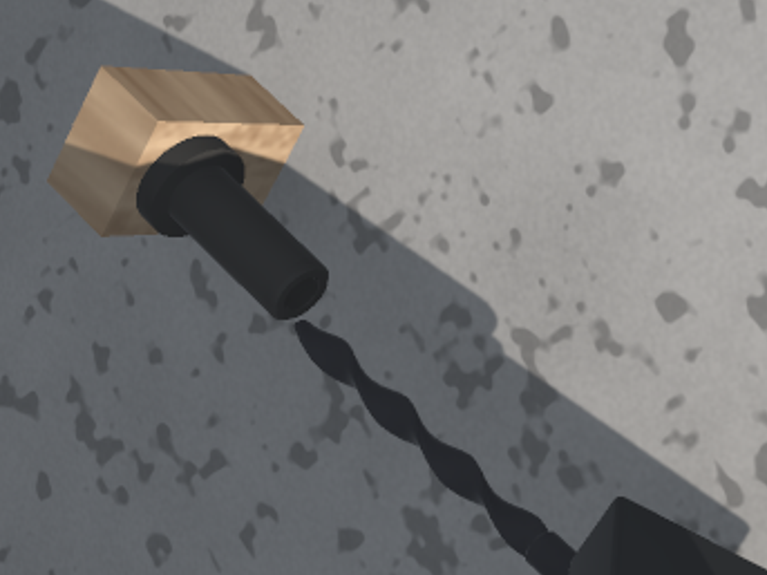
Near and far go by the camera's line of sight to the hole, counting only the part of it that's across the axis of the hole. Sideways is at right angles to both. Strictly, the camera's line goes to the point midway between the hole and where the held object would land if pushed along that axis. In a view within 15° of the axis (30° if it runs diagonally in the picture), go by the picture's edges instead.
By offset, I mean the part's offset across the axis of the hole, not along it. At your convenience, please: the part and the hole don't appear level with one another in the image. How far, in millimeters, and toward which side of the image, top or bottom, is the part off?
Toward the bottom, 2.2 mm
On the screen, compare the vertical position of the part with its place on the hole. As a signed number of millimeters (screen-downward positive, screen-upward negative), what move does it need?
-2.2 mm
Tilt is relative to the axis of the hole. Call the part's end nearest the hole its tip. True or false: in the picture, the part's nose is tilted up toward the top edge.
False
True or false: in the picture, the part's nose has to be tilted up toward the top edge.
True
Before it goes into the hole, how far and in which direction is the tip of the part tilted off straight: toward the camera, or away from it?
4° away from the camera
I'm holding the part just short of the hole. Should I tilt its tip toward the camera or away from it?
Toward the camera.
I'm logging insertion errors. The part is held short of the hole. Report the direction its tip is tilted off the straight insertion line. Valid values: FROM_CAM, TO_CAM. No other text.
FROM_CAM
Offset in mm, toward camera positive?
-1.9 mm
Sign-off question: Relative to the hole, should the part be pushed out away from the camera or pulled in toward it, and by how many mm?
In toward the camera, 1.9 mm
